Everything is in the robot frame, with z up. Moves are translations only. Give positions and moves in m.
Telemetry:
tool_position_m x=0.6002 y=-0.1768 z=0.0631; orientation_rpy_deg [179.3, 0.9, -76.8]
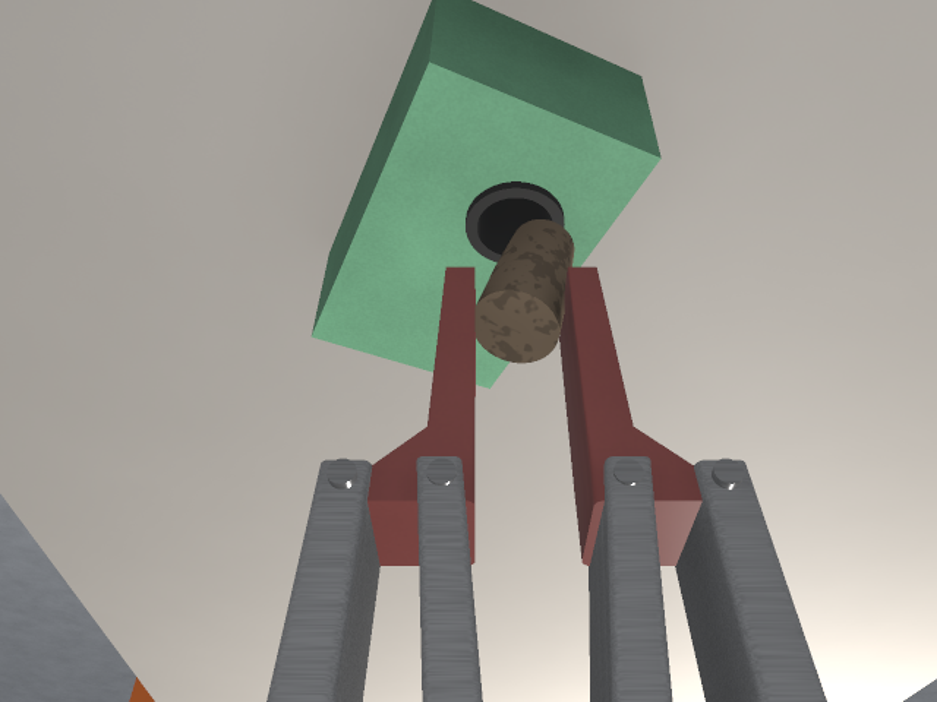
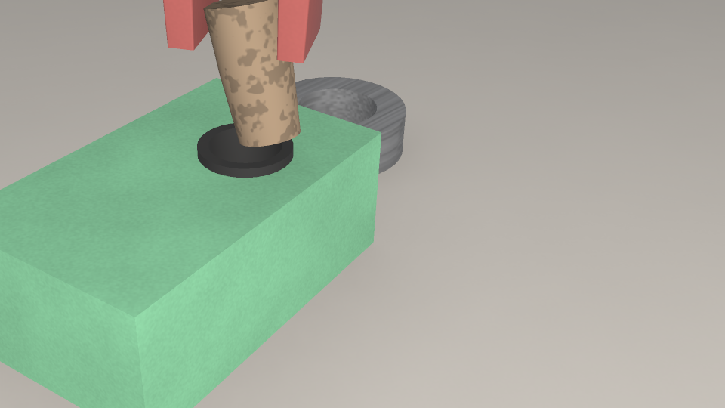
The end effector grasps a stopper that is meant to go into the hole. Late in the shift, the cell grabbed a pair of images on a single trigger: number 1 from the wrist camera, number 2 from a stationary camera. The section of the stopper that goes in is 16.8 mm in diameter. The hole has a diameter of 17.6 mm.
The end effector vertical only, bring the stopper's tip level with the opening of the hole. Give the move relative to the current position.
x=0.0000 y=0.0000 z=-0.0041
